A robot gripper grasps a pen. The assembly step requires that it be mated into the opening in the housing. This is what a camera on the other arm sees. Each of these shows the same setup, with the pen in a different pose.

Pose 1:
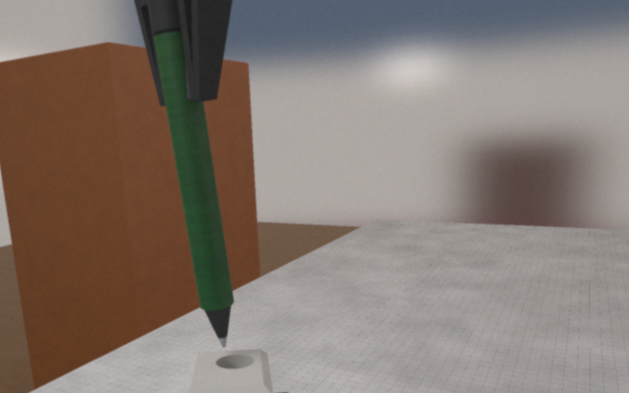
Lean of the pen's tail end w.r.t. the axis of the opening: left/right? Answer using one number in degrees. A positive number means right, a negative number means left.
-6

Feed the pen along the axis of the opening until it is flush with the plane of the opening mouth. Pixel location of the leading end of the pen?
(224, 355)

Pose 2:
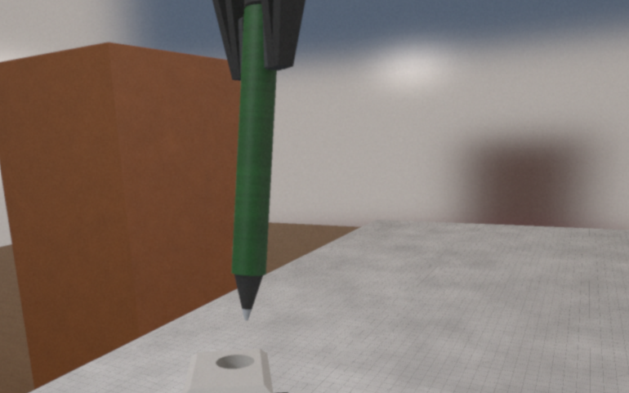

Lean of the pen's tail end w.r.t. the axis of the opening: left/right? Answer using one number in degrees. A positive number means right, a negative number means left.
6

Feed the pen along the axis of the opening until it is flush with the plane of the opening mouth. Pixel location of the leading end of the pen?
(248, 357)

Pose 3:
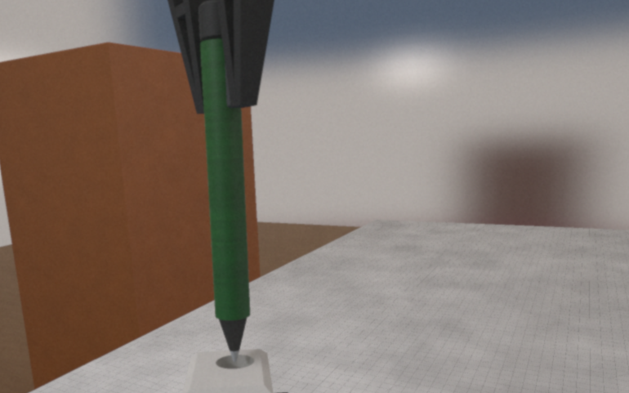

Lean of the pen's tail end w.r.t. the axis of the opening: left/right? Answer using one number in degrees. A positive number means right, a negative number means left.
0

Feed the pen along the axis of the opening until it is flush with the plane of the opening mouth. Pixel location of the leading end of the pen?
(235, 361)

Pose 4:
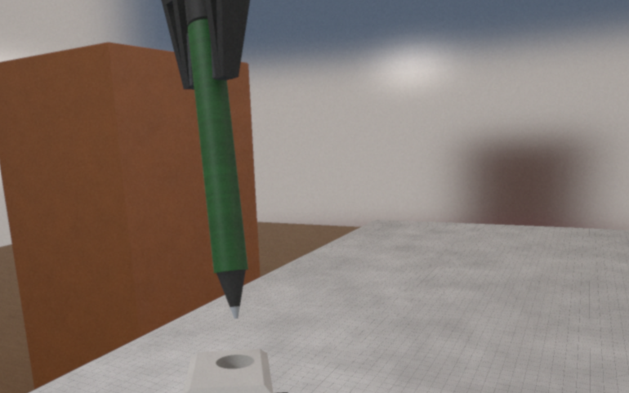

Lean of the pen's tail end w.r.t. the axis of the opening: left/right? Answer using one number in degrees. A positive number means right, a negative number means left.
-3

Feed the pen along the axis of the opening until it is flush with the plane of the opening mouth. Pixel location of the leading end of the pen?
(238, 360)

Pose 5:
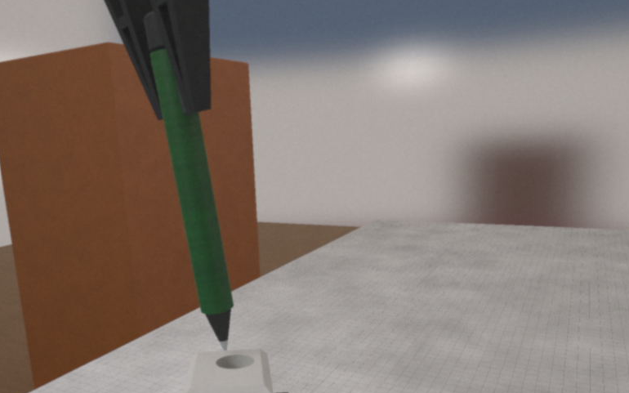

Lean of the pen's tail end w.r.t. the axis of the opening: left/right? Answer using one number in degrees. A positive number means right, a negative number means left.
-7

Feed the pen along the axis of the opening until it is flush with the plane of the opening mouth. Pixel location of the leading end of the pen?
(225, 350)

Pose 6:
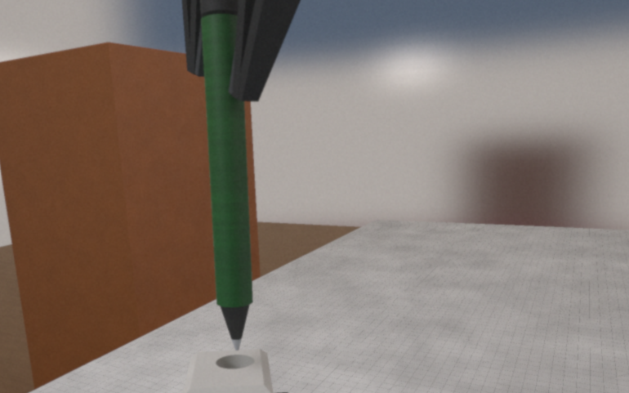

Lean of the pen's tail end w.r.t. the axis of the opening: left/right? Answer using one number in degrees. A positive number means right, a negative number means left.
0

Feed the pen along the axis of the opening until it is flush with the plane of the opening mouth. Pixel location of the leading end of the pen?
(237, 367)

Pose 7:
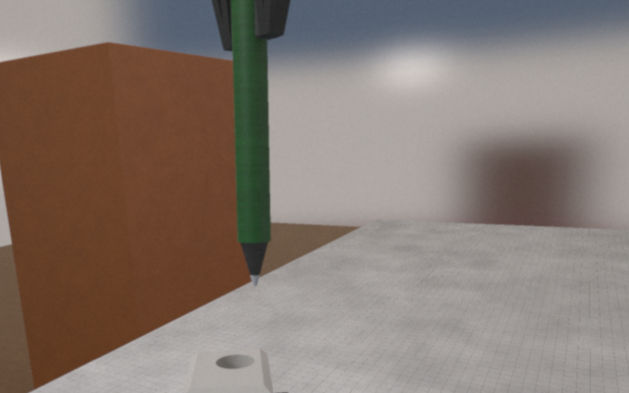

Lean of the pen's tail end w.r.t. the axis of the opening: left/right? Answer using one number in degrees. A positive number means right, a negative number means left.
1

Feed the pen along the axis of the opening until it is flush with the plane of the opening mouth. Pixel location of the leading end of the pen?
(257, 348)

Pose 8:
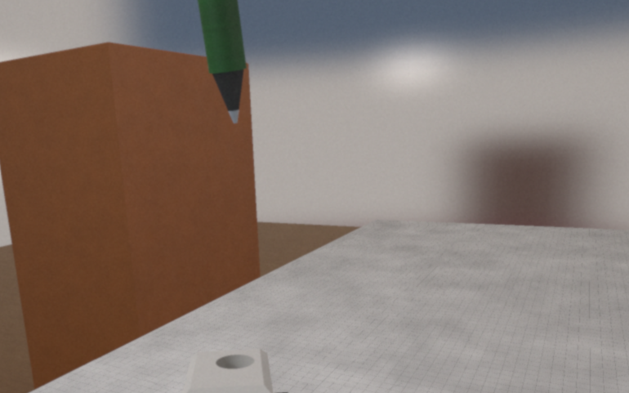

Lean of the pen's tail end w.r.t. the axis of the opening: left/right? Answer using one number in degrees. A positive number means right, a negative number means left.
-6

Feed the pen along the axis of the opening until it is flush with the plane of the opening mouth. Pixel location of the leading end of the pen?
(246, 358)
